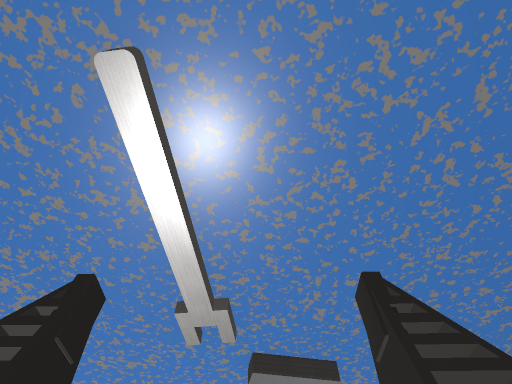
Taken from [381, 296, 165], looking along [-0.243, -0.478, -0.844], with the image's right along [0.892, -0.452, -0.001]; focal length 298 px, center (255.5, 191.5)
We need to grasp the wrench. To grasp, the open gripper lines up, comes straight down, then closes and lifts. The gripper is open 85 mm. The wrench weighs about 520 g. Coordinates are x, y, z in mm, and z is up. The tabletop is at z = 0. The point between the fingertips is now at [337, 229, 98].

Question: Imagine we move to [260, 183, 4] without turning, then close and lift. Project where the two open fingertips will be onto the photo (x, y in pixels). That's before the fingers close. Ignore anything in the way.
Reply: [121, 254] and [236, 253]

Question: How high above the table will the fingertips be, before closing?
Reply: 4 mm

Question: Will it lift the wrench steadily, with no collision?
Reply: Yes

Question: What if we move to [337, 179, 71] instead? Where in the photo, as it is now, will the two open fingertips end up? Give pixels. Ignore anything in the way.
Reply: [197, 303] and [370, 301]

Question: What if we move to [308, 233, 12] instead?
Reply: [123, 182] and [265, 180]
